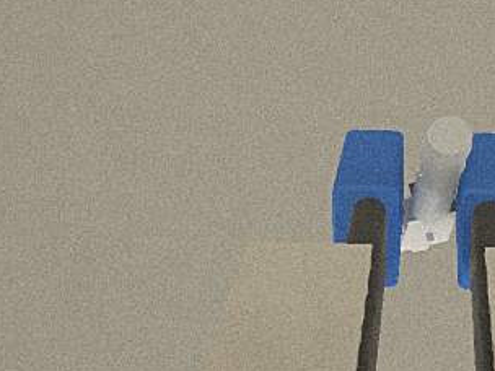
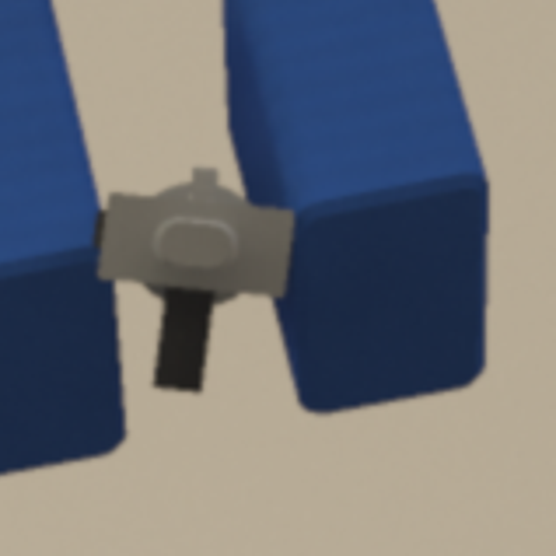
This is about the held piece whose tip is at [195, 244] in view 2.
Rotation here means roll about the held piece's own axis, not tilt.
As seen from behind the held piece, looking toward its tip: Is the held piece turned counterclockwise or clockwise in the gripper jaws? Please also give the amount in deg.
17.1° counterclockwise
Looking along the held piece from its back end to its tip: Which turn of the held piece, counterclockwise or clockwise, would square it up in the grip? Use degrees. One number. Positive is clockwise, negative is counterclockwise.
+17.1
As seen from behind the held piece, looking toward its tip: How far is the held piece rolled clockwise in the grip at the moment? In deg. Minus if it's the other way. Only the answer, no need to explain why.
-17.1
